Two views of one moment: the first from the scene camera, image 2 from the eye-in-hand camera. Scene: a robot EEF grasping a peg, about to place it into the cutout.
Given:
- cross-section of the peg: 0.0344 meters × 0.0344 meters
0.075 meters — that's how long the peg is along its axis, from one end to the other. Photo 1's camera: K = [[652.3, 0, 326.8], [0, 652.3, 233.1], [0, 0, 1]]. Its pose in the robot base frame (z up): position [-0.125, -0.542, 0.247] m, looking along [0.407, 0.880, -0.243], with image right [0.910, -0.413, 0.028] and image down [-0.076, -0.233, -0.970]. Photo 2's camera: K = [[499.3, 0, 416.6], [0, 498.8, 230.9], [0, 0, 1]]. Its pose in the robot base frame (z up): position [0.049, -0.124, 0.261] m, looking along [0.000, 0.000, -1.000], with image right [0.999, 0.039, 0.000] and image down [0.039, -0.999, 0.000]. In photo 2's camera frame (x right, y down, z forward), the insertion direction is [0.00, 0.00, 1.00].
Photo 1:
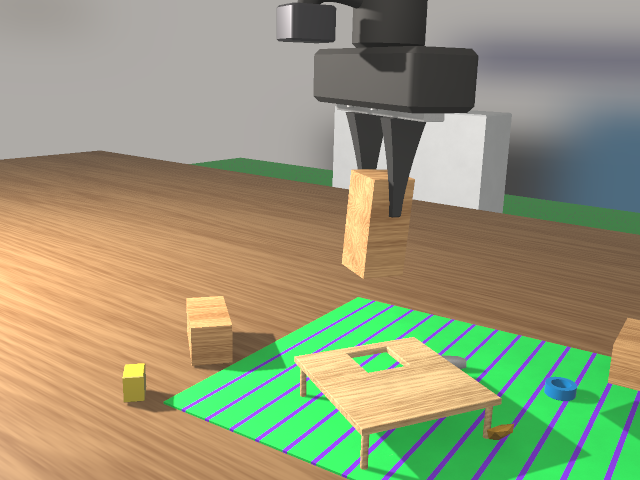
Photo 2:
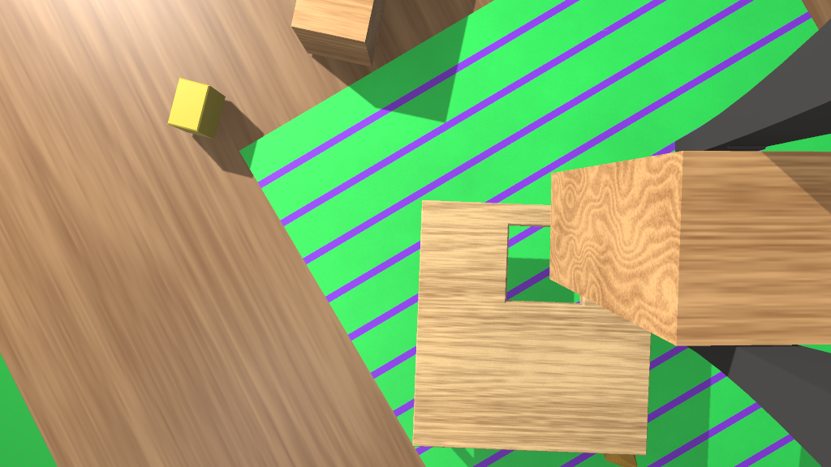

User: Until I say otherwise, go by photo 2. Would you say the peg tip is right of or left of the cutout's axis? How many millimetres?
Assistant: Right, 1.0 mm

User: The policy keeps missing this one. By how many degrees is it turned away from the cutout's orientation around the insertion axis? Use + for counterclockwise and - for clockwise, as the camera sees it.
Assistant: 2°

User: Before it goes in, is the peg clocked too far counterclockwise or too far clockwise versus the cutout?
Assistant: counterclockwise

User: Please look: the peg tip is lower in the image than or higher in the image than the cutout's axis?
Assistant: Higher

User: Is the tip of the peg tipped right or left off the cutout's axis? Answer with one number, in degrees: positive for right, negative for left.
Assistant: -2

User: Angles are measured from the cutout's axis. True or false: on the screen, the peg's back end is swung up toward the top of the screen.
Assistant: False

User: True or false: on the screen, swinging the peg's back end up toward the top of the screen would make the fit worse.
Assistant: False

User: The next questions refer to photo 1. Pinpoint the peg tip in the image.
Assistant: [371, 269]

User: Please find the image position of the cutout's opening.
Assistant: [378, 359]

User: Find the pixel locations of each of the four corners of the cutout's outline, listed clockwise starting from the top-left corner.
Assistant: [347, 353], [386, 346], [409, 364], [368, 372]

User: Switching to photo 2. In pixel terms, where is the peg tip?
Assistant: [602, 226]

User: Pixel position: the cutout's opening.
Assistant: [546, 265]

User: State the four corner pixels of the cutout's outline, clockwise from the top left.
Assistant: [509, 225], [586, 228], [583, 304], [506, 301]

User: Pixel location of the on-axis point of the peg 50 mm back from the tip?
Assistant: [693, 238]

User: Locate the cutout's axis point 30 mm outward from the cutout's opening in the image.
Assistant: [565, 270]

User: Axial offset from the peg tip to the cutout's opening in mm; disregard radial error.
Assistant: 67.2 mm

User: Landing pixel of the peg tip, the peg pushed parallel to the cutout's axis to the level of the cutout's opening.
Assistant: [548, 227]

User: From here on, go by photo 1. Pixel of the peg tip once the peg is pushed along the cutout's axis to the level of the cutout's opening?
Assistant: [367, 350]

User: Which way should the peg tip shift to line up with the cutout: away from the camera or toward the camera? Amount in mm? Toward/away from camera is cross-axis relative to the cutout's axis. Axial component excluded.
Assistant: Toward, 15.1 mm

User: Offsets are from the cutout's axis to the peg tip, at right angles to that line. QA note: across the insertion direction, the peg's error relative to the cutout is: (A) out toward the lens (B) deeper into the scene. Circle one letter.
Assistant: B
